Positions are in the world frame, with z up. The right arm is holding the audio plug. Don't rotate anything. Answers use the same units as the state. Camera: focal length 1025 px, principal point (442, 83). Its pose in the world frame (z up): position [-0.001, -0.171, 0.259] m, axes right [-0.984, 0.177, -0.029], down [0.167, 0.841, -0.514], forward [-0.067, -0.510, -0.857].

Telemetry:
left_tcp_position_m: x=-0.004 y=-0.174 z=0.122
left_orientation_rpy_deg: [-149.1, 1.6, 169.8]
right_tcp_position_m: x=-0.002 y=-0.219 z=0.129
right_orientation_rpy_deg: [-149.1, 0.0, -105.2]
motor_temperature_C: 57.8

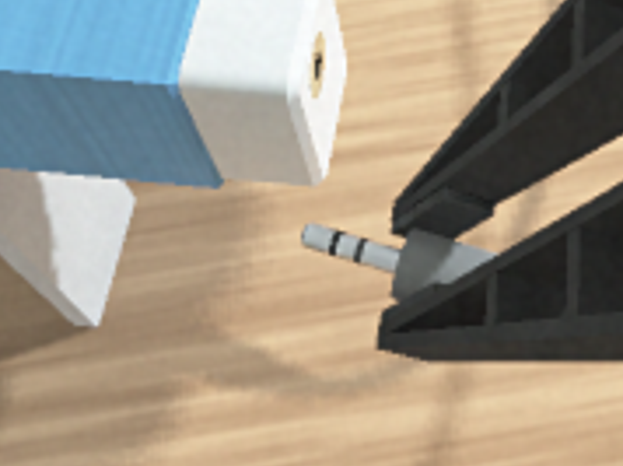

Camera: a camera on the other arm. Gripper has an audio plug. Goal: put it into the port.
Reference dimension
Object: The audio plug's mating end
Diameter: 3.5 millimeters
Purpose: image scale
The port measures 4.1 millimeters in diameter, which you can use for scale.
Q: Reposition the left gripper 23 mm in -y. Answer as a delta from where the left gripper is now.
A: x=0.000 y=-0.023 z=0.000
